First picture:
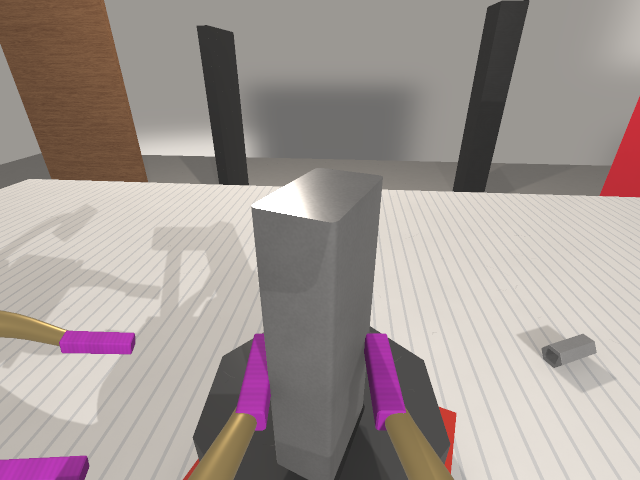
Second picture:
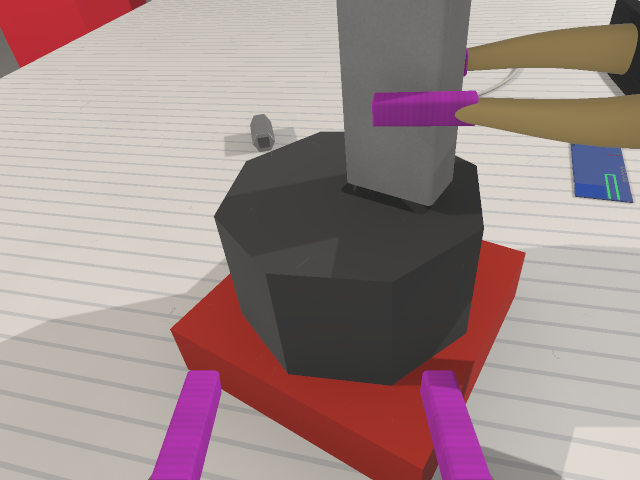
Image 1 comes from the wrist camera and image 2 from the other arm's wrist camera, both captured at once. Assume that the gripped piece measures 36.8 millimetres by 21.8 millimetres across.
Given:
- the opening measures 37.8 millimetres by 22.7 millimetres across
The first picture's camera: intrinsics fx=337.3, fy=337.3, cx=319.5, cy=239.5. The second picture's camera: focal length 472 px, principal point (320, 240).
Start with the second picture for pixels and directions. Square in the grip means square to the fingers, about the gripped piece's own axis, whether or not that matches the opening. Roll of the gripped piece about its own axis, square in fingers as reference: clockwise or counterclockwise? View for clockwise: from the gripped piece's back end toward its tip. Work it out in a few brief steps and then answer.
Across its tip, its midline runs from (359, 169) to (442, 191)
Square in the fingers, that would run from (353, 179) to (446, 180)
So it's rolled about 25° clockwise
Final answer: clockwise
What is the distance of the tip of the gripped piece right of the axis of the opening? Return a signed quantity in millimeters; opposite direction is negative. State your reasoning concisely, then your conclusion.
Tip at (399, 180), opening at (392, 188)
Gap along the axis ≈ 4.9 mm
Pushed straight in, it lands at (399, 190)
Its miss has a component of 6.5 px right
Scale that way ≈ 2.48 px/mm
Offset = 6.5 / 2.48 = 2.6 mm
Final answer: 2.6
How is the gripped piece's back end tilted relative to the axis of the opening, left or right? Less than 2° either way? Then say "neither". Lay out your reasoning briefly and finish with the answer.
Tip at (399, 180)
50 mm back along its center line: (401, 52)
If it were straight, that would be at (401, 52)
The difference has a component of 0.0 px right
At about 3.06 px/mm, that's 0.0 / 3.06 = 0.0 mm
Its back end leans asin(0.0 / 50) = 0° that way
Final answer: neither
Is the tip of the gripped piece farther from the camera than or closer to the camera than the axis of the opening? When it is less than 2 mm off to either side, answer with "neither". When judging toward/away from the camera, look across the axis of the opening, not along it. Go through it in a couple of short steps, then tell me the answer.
The second picture: tip at (399, 180), opening at (392, 188)
The first picture: tip at (322, 430), opening at (326, 431)
Let g be the gap along the axis, d the offset away from the second picture's camera, and s the offset to the right in the second picture
s ≈ 2.6 mm
In the second picture it looks 3.2 mm out along the axis: 0.83 g + 0.56 d = 3.2
In the first picture it looks -1.3 mm across the axis (right is positive): 1.0 d + 0.06 s = -1.3
Solving: g = 4.8 mm, d = -1.5 mm
Final answer: neither
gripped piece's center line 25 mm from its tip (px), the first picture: (323, 387)
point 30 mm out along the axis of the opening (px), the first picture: (326, 381)
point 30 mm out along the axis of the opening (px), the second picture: (393, 120)
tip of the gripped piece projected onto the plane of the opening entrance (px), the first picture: (322, 438)
